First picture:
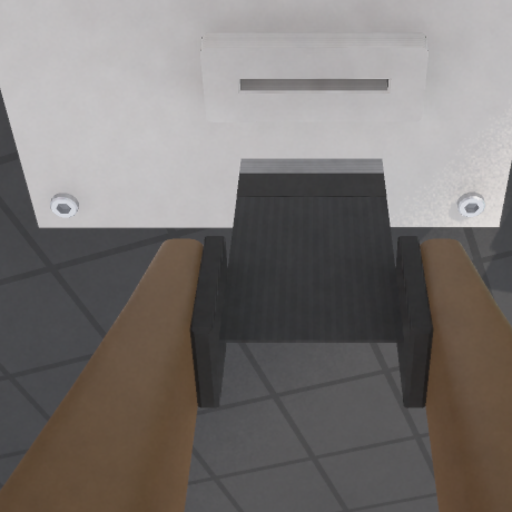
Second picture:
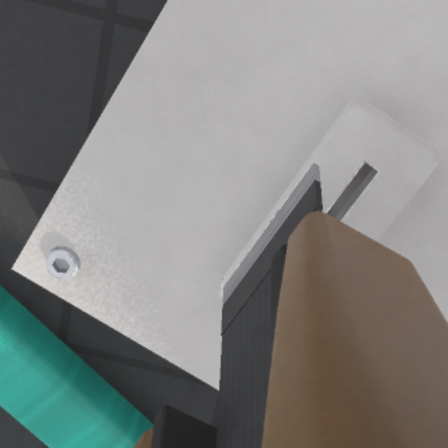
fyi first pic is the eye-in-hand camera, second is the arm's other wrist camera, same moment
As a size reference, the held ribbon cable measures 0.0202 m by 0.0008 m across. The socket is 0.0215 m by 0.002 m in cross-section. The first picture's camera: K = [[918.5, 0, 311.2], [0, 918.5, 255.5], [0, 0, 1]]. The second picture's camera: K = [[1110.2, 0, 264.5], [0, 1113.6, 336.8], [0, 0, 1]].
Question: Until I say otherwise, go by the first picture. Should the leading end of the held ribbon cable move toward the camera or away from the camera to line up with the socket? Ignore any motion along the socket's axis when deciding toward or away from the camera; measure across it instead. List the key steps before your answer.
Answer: The first picture: tip at (311, 160), socket at (314, 86)
The second picture: tip at (269, 229), socket at (322, 232)
Let g be the gap along the axis, d the offset away from the first picture's camera, and s the offset to the right in the first picture
s ≈ -0.5 mm
In the first picture it looks 10.5 mm out along the axis: 0.55 g + 0.83 d = 10.5
In the second picture it looks 0.6 mm out along the axis: 0.45 g - 0.38 d + 0.81 s = 0.6
Solving: g = 8.3 mm, d = 7.2 mm
So: Toward
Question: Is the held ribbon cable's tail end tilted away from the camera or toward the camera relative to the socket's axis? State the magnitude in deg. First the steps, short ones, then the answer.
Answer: If it were straight, the held ribbon cable would be seen about 38° from end-on
It's seen about 30° from end-on
Its tail end leans 38 - 30 = 8° toward the camera, so its tip points away from the camera
So: Toward, 8°
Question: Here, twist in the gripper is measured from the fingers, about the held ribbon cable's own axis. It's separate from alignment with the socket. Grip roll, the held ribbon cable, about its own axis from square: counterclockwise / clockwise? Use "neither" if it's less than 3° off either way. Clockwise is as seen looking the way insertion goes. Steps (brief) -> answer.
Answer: Across its tip, its midline runs from (242, 160) to (381, 160)
Square in the fingers, that would run from (242, 160) to (381, 160)
So it's rolled about 0°
So: neither
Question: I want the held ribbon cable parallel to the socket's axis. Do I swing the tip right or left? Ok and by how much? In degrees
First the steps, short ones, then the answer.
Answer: Tip at (311, 160)
30 mm back along its center line: (311, 290)
If it were straight, that would be at (312, 315)
The difference has a component of 0.5 px left
At about 8.43 px/mm, that's 0.5 / 8.43 = 0.1 mm
Its tail end leans asin(0.1 / 30) = 0° that way
So: 0°
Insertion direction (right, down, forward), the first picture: [0.00, -0.69, 0.72]
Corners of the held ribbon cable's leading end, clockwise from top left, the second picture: (313, 163), (318, 166), (229, 289), (223, 287)
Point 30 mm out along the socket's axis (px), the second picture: (301, 361)
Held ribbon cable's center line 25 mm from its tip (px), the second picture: (270, 355)
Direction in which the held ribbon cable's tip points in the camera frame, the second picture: [0.00, -0.59, 0.81]
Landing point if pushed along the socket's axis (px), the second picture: (277, 199)
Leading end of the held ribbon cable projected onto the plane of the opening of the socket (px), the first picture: (311, 126)
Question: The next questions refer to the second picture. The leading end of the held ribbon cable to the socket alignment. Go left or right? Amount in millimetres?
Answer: Right, 6.5 mm
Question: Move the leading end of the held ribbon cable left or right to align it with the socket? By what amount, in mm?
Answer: Right, 6.5 mm
